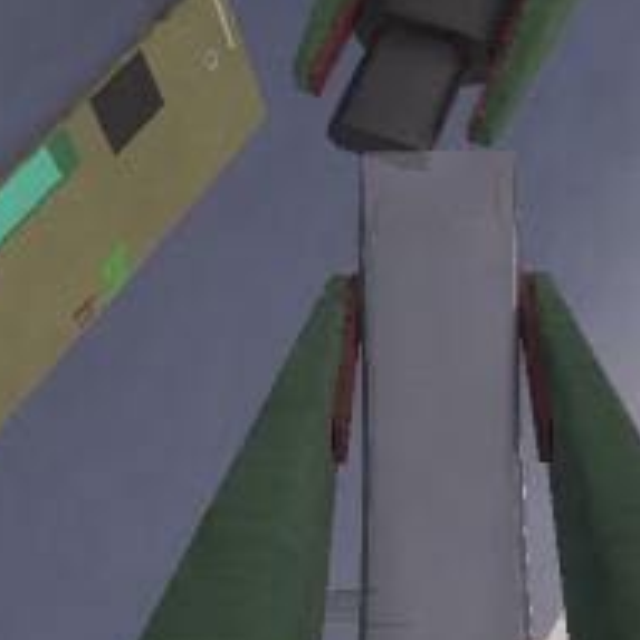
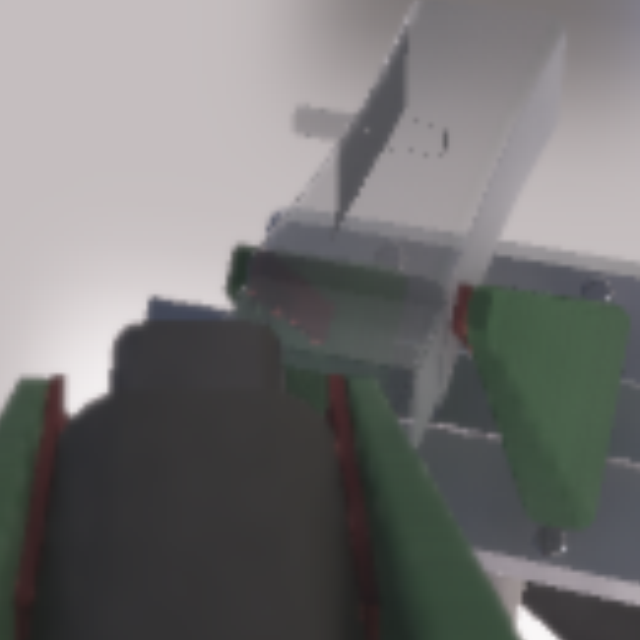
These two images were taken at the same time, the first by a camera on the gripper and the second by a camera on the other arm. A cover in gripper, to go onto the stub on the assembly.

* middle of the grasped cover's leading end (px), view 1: (438, 167)

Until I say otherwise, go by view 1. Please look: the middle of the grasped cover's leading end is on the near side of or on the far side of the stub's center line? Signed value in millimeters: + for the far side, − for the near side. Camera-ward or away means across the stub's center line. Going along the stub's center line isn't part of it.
-10.7

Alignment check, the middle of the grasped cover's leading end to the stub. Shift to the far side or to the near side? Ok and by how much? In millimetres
10.7 mm to the far side
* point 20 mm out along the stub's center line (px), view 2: (196, 269)
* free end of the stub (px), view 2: (196, 353)
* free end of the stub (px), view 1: (376, 147)
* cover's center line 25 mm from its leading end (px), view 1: (440, 336)
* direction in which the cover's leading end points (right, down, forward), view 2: [-0.35, 0.49, -0.80]
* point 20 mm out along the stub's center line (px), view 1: (326, 255)

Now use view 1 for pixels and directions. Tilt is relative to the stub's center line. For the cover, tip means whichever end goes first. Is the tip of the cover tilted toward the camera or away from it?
toward

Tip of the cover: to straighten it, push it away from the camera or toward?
Away
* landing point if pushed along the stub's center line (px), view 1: (450, 138)
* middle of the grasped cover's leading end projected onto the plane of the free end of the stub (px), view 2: (314, 426)
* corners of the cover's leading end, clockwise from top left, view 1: (359, 150), (516, 148), (511, 184), (365, 186)
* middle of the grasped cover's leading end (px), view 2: (311, 400)

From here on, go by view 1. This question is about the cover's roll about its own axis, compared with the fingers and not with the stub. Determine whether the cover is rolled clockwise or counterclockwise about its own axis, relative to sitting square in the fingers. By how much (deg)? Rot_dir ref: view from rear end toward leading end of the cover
0°
